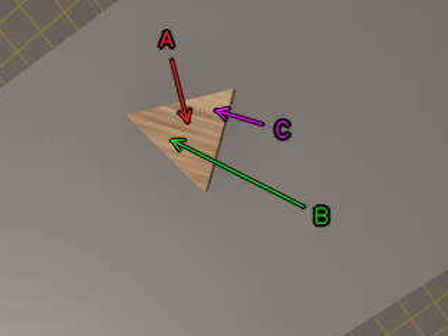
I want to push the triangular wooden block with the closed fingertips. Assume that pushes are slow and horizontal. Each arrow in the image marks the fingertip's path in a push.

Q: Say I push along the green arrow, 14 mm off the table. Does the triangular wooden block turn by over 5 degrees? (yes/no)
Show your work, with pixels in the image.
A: The push goes from (303, 206) to (171, 140).
In the image, it goes mostly left.
The center of mass is at (191, 132).
The push's line passes below the center of mass.
Pushing left, below the center of mass, turns it clockwise.
Answer: yes
